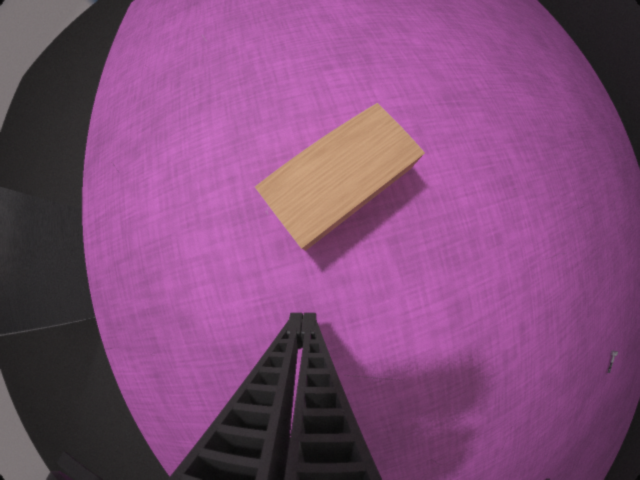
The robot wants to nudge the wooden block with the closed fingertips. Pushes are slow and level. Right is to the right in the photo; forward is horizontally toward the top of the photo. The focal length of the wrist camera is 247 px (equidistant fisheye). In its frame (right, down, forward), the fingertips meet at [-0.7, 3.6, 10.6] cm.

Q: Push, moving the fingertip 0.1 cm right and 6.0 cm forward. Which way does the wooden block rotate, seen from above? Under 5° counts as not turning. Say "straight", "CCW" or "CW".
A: CW

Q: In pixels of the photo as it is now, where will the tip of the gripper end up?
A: [305, 188]

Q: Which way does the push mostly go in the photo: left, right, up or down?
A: up

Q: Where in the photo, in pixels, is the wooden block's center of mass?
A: [342, 174]
